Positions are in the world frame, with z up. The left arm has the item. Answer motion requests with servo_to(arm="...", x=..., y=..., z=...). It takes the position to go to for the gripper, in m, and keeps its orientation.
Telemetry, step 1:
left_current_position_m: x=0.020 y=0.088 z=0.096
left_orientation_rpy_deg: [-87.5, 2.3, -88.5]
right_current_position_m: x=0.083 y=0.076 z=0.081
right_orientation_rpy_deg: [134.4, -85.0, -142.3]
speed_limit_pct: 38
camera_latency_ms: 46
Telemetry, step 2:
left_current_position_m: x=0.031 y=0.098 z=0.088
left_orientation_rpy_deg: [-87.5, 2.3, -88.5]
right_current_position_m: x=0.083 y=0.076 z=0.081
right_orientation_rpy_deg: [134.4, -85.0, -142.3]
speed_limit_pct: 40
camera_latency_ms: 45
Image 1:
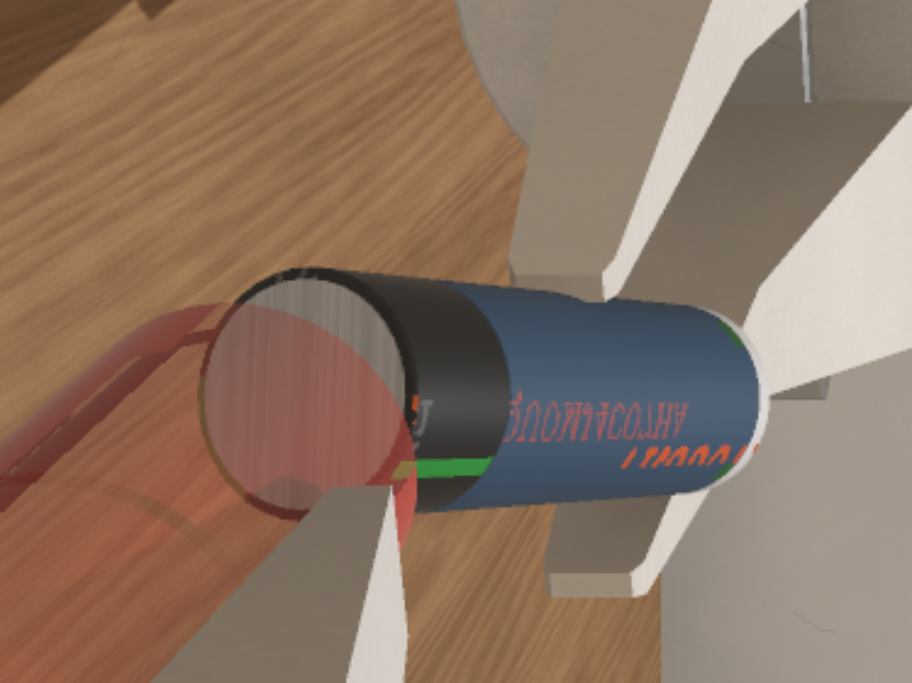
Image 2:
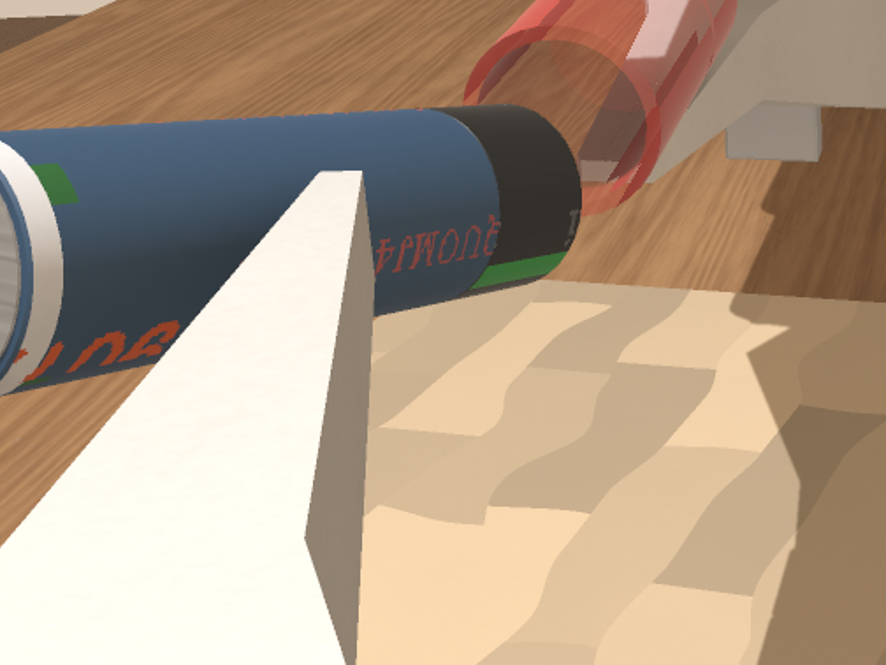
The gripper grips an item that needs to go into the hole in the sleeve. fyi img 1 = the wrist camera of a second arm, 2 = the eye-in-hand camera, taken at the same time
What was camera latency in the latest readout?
45 ms
